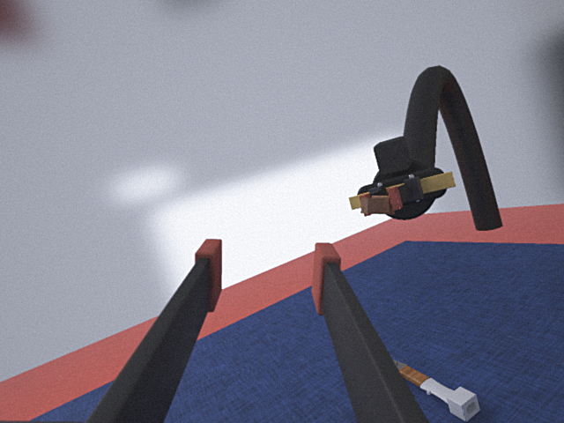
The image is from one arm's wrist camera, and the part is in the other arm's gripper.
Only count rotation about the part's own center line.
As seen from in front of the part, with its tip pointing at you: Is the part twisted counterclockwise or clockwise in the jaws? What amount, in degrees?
15° clockwise
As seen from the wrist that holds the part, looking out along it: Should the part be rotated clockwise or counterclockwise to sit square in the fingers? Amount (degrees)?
15° clockwise
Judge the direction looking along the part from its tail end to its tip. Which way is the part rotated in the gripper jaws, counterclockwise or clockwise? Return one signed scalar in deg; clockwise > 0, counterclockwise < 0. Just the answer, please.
-15
